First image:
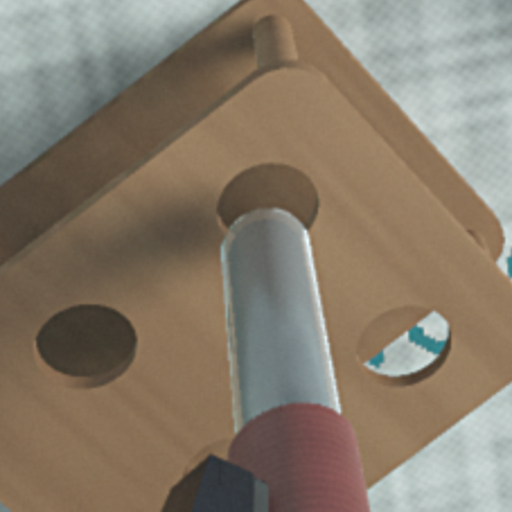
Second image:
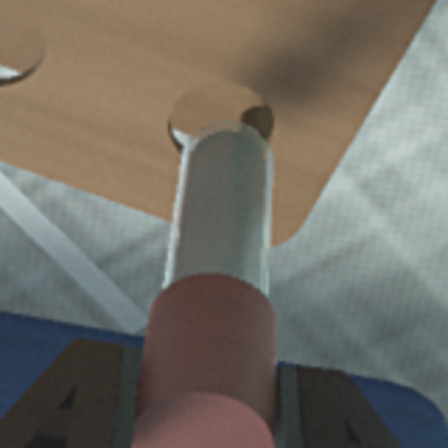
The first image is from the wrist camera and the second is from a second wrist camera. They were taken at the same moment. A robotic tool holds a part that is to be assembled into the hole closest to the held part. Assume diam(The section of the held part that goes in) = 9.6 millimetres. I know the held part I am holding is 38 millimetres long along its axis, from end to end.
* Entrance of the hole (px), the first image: (268, 207)
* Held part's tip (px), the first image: (264, 241)
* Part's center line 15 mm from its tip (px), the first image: (279, 361)
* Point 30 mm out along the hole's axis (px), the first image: (300, 450)
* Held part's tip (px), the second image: (228, 154)
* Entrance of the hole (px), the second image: (221, 126)
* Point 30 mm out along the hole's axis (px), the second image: (211, 337)
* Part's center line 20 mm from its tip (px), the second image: (216, 289)
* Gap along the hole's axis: 5.2 mm
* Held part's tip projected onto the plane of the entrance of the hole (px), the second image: (229, 124)
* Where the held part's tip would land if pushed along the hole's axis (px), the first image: (260, 207)

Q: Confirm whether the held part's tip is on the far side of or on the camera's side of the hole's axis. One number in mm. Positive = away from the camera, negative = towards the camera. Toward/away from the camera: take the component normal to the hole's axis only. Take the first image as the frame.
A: -0.2

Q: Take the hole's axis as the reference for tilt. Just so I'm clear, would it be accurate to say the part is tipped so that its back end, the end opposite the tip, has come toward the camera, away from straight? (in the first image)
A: No

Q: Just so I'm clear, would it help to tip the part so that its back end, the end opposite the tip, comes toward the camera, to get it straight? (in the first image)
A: Yes

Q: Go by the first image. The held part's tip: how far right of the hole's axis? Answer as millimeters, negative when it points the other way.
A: -0.9

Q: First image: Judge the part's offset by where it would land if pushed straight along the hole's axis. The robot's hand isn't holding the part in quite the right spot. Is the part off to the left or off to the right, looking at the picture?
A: It's off to the left.
